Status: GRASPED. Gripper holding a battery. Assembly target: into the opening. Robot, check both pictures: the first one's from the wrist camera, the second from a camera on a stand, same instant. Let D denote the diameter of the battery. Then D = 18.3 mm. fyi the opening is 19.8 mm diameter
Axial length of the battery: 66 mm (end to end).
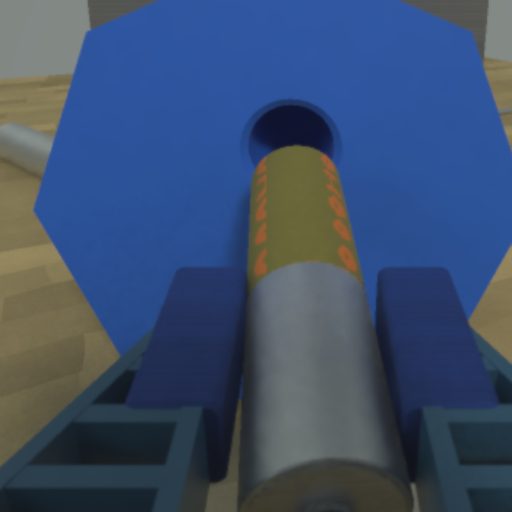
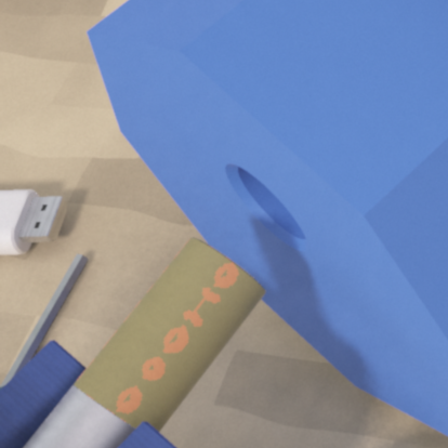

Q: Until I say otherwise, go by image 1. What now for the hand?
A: Tilt the battery's rear end 5° left and 10° toward the camera, pivoting on its leading end. Shift the battery 0.0018 m left and 0.0034 m toward the camera. Then guide it straight in.
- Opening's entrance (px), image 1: (290, 149)
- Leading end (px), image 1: (295, 184)
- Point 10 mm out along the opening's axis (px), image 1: (289, 163)
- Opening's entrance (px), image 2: (266, 208)
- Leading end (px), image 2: (229, 264)
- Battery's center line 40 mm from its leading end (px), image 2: (99, 430)
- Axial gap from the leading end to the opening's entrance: 0.0128 m
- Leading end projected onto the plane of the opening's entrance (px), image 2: (276, 221)
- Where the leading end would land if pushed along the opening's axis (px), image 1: (297, 163)

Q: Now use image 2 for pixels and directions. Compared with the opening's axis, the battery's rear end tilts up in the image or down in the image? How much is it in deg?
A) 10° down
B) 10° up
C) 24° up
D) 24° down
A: A

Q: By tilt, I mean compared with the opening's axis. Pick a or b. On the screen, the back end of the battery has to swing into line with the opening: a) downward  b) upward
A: b
